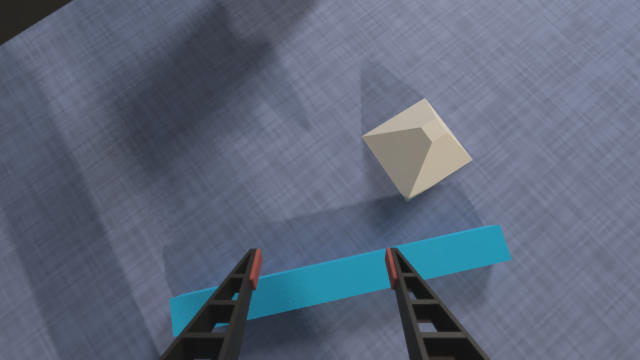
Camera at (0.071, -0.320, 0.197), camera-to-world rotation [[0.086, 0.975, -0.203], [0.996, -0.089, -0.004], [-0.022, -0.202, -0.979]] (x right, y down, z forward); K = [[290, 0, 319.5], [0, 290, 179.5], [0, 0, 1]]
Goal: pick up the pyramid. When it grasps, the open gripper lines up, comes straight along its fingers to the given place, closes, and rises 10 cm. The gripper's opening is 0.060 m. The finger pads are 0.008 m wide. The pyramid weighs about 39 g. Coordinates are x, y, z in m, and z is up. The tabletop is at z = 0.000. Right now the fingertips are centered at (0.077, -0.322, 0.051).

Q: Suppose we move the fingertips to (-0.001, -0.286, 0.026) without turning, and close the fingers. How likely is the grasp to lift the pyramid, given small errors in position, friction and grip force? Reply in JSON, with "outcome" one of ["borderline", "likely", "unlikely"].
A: {"outcome": "unlikely"}

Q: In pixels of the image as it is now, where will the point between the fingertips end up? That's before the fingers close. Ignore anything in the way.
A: (370, 118)

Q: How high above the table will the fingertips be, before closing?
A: 0.026 m

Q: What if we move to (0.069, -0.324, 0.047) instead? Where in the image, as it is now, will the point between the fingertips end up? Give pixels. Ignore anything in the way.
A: (319, 236)

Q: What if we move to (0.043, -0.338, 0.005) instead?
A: (295, 199)

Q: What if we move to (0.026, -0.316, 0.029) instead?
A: (326, 162)

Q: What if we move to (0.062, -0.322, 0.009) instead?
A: (321, 225)
